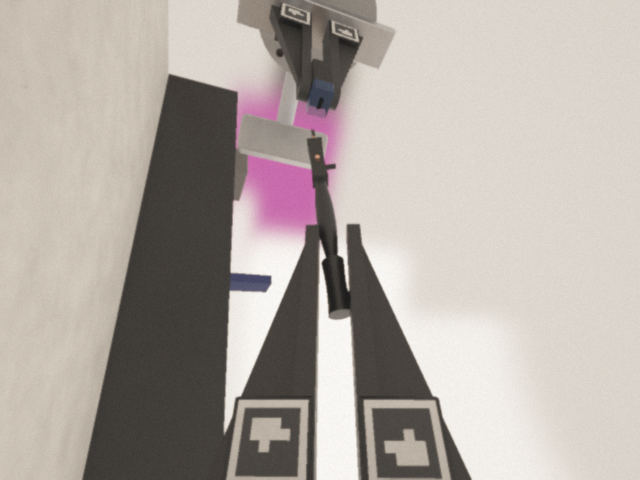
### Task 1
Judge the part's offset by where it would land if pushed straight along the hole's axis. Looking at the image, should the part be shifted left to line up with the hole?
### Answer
No
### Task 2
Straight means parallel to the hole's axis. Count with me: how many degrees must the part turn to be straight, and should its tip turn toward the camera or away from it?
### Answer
6.5 degrees, away from the camera.
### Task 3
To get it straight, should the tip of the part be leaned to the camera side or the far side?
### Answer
Lean it 6.5° to the far side.
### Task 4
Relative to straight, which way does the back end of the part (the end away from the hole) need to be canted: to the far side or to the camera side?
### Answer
Camera side
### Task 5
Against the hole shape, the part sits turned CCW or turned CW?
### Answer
CCW
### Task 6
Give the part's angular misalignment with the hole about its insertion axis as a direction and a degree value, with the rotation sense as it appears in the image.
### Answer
anticlockwise 20.2 deg
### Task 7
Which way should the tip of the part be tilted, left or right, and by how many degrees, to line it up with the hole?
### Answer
Right, 3.8 degrees
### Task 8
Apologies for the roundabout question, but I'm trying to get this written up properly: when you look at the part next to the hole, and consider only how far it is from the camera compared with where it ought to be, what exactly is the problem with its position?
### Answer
It's too far from the camera
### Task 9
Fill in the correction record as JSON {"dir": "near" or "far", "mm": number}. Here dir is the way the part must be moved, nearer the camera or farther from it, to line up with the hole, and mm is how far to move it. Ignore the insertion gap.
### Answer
{"dir": "near", "mm": 1}
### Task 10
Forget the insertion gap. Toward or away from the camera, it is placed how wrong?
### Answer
Too far away from the camera
